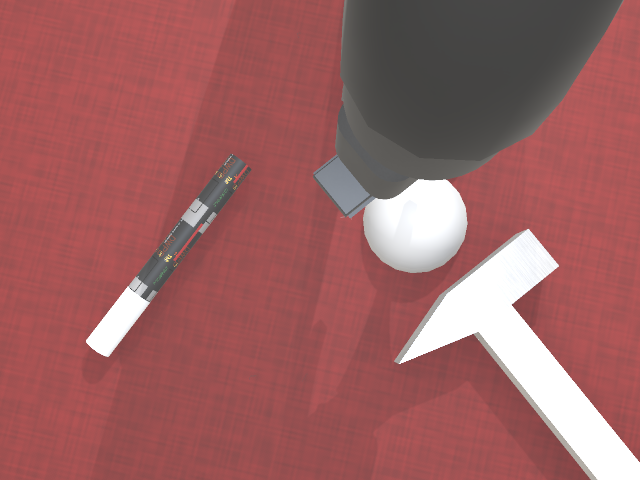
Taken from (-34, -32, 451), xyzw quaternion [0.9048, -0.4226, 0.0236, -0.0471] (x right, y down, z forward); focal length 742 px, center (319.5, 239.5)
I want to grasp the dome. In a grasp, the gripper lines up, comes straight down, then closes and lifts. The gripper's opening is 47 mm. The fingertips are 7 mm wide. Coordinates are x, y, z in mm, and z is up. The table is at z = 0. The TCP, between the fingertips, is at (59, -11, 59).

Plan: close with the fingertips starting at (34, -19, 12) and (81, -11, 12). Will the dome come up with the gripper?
No
